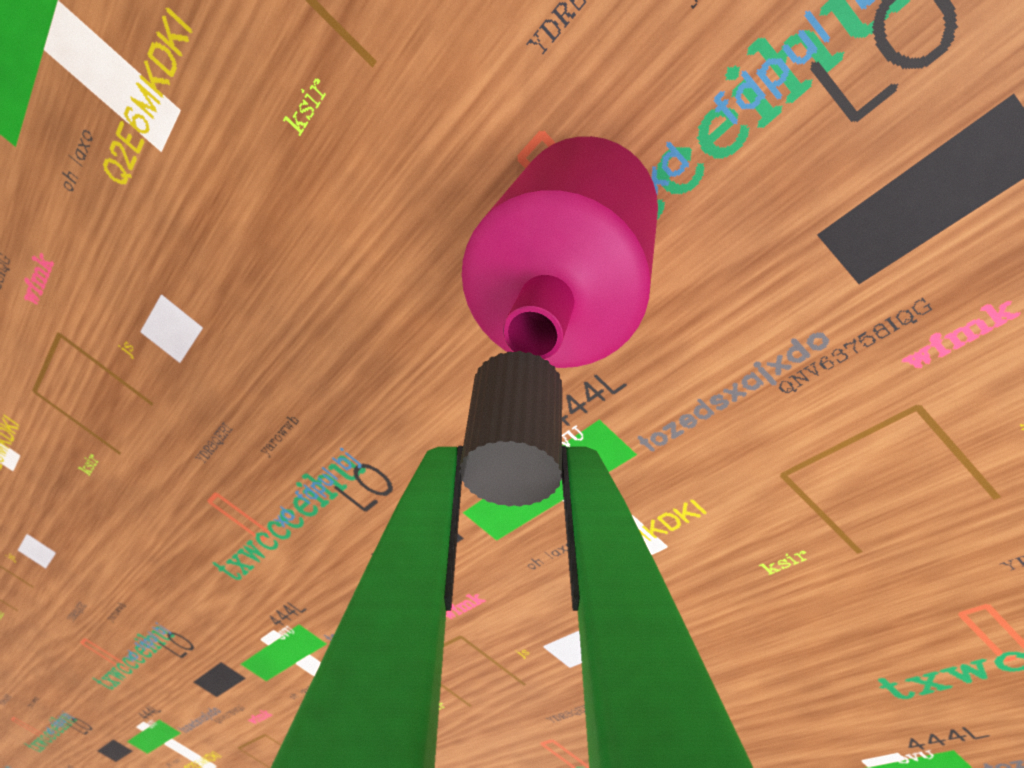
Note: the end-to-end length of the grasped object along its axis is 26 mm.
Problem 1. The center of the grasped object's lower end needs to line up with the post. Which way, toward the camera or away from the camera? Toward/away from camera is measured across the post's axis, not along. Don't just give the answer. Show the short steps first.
Leading end at [518, 385], post at [532, 334]
Gap along the axis ≈ 4.3 mm
Pushed straight on, it lands at [522, 375]
Its miss has a component of 41.8 px away from the camera
Scale that way ≈ 3.67 px/mm
Offset = 41.8 / 3.67 = 11.4 mm
Answer: Toward
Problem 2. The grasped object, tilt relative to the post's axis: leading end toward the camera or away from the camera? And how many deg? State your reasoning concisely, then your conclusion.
Leading end at [518, 385]
20 mm back along its center line: [512, 451]
If it were straight, that would be at [496, 438]
The difference has a component of 7.3 px away from the camera
At about 3.7 px/mm, that's 7.3 / 3.7 = 2.0 mm
Its back end leans asin(2.0 / 20) = 6° that way, so its leading end points toward the camera
Answer: Toward, 6°
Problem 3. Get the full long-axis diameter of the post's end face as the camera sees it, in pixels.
61 px
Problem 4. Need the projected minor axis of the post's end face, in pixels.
52 px
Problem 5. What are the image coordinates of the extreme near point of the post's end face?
[542, 309]
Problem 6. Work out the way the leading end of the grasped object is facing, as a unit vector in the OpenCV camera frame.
[0.06, -0.68, 0.73]
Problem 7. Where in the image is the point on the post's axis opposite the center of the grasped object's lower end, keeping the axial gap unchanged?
[528, 343]
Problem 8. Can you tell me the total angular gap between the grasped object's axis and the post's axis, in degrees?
13°
